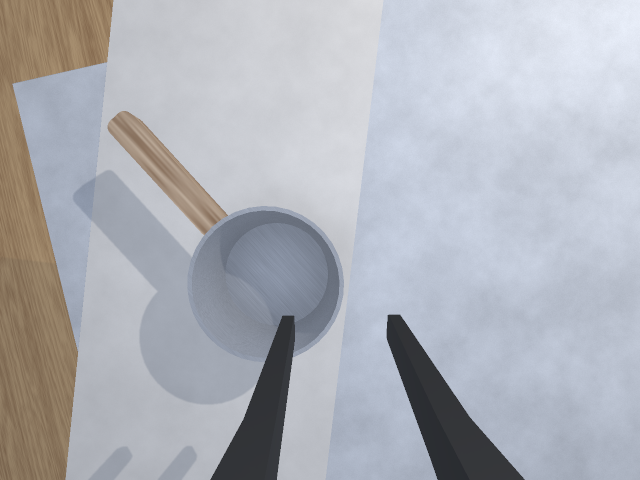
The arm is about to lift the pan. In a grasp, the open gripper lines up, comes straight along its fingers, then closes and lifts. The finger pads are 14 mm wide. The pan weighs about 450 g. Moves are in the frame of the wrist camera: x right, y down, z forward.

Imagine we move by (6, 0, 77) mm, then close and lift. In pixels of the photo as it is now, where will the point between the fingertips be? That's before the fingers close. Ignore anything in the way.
(340, 294)

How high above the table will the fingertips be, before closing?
54 mm

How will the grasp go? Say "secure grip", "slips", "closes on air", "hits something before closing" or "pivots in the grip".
pivots in the grip

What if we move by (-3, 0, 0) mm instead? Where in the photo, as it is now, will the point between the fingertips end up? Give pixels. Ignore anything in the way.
(334, 325)

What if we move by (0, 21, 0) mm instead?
(340, 367)

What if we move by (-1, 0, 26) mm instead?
(335, 311)

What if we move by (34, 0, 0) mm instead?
(409, 325)
